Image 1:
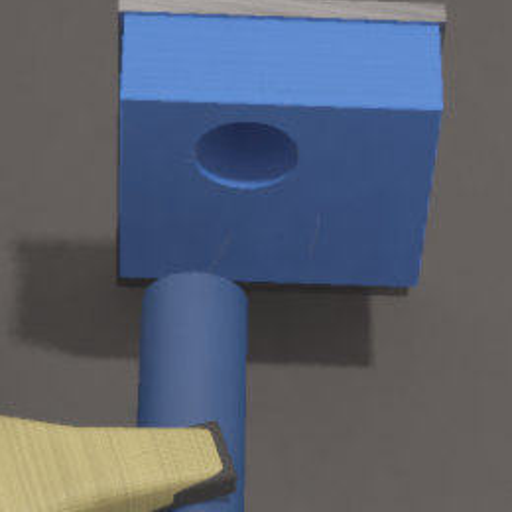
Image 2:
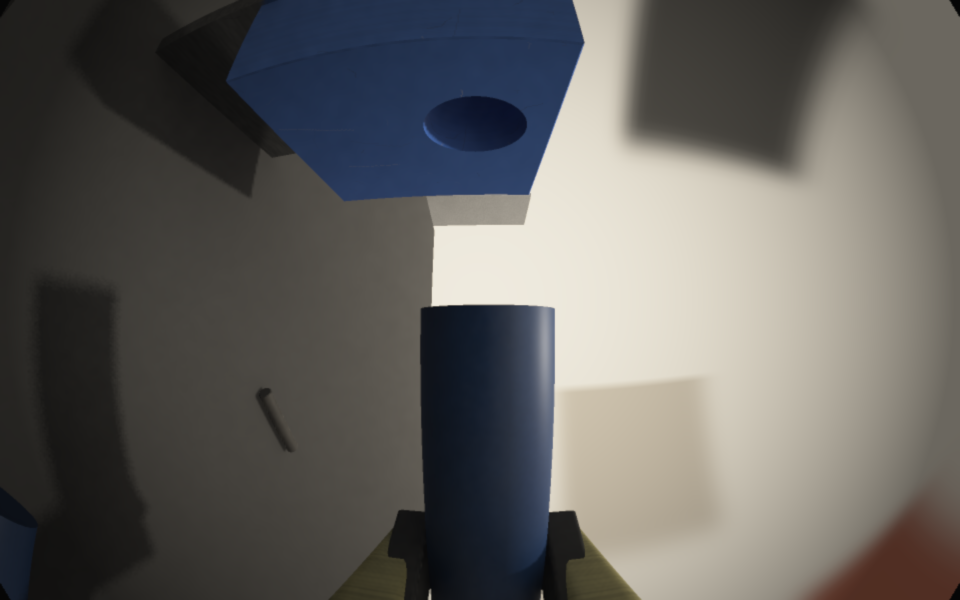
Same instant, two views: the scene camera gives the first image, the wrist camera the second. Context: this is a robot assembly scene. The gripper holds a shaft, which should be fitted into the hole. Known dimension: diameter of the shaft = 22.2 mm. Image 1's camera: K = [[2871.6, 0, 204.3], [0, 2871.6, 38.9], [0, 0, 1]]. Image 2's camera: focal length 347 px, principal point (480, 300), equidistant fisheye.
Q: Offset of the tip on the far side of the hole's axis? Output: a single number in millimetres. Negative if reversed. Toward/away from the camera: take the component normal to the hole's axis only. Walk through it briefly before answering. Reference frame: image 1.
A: Image 1: tip at (194, 303), hole at (246, 155)
Image 2: tip at (487, 309), hole at (475, 127)
Let g be the gap along the axis, d the offset away from image 1's camera, and s the offset to the right in image 1
s ≈ -10.4 mm
In image 1 it looks 31.2 mm out along the axis: 0.78 g + 0.63 d + 0.01 s = 31.2
In image 2 it looks 1.7 mm across the axis (right is positive): -1.0 d + 0.02 s = 1.7
Solving: g = 41.7 mm, d = -1.9 mm
Answer: -1.9

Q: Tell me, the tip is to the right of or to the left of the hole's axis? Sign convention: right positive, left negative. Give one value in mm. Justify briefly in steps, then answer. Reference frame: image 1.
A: Tip at (194, 303), hole at (246, 155)
Gap along the axis ≈ 41.6 mm
Pushed straight in, it lands at (199, 148)
Its miss has a component of 47.3 px left
Scale that way ≈ 4.55 px/mm
Offset = 47.3 / 4.55 = 10.4 mm
Answer: -10.4
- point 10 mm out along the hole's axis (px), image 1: (245, 191)
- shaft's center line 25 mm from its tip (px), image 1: (191, 403)
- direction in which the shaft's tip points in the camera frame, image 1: [0.02, -0.76, 0.65]
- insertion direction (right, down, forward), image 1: [0.02, -0.75, 0.66]
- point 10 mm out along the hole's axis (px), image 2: (475, 165)
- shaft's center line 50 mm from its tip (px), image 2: (486, 566)
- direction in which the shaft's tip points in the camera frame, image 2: [0.00, -1.00, 0.09]
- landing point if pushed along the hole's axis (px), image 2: (483, 99)

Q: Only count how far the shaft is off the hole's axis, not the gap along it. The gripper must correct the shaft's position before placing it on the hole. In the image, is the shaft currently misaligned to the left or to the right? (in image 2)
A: To the right

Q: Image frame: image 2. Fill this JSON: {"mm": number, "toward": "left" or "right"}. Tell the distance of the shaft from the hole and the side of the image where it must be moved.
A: {"mm": 1.9, "toward": "left"}
